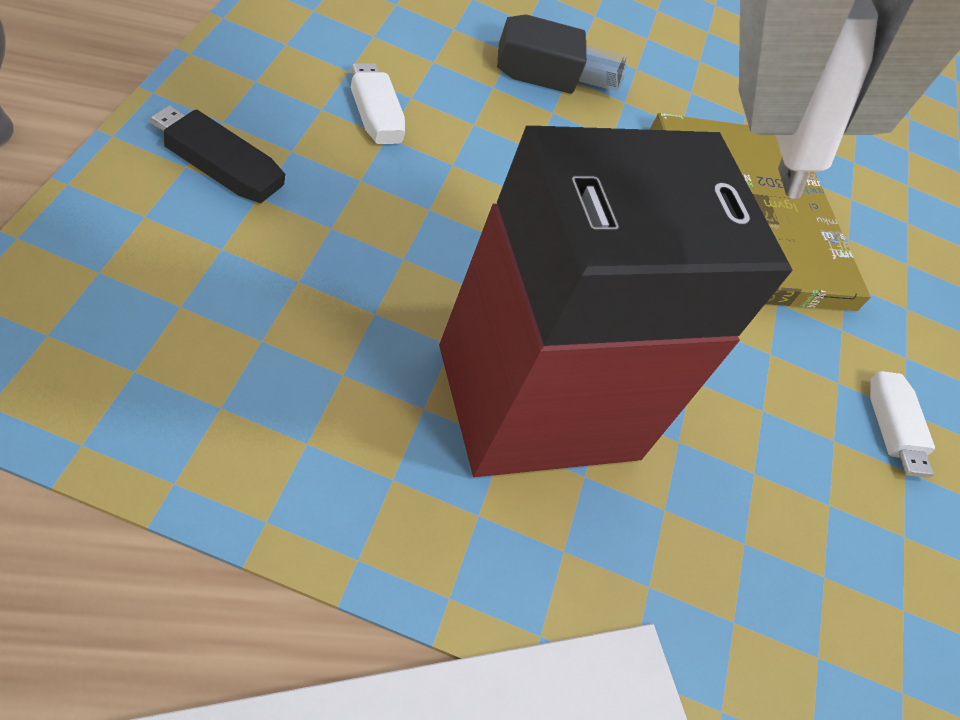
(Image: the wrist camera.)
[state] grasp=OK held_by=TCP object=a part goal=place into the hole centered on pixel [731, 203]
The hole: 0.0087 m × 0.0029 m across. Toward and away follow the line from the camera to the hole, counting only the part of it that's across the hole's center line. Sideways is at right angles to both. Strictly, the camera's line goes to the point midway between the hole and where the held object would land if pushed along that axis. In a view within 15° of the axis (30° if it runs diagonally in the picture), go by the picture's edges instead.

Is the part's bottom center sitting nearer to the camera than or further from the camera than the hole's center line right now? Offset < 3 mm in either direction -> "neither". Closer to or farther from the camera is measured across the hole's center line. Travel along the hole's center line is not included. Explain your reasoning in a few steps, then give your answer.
Bottom at (789, 182), hole at (731, 203)
Gap along the axis ≈ 22.4 mm
Pushed straight in, it lands at (725, 270)
Its miss has a component of 60.5 px nearer to the camera
Scale that way ≈ 3.39 px/mm
Offset = 60.5 / 3.39 = 17.8 mm
Answer: Nearer
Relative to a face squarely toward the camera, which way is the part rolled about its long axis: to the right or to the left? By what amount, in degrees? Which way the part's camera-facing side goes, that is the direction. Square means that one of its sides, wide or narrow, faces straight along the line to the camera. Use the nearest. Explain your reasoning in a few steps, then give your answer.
Across its bottom, its midline runs from (781, 182) to (796, 182)
Square to the camera, that would run from (781, 180) to (796, 184)
So it's rolled about 24° to the right
Answer: Right, 24°
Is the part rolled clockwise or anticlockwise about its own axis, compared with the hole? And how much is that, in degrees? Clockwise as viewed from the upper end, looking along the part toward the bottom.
Clockwise, 14°
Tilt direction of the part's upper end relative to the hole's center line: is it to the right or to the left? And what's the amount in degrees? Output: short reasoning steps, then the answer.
Bottom at (789, 182)
20 mm back along its center line: (826, 76)
If it were straight, that would be at (860, 83)
The difference has a component of 32.6 px to the left
At about 6.99 px/mm, that's 32.6 / 6.99 = 4.7 mm
Its upper end leans asin(4.7 / 20) = 14° that way, so its bottom points to the right
Answer: Left, 14°
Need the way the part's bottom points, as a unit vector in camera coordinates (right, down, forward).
[0.00, 0.62, 0.79]
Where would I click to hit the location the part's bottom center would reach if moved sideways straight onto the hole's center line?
(792, 113)
